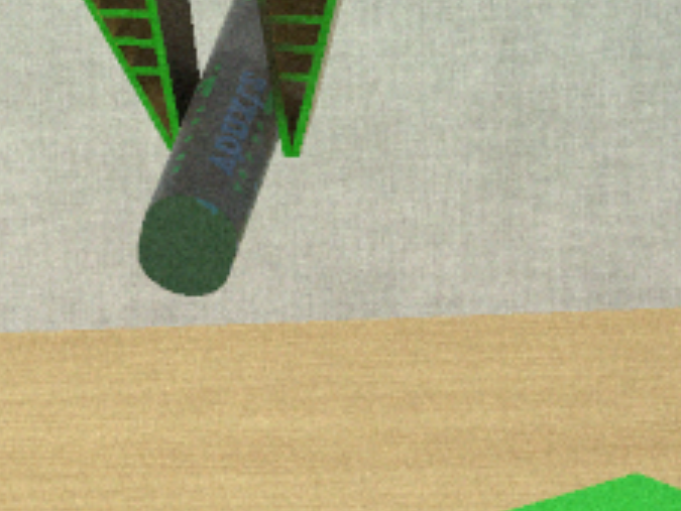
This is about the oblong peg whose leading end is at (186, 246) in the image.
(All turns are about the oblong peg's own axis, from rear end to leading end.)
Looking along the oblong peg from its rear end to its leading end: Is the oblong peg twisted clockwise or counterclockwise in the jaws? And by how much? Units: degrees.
16.7° counterclockwise
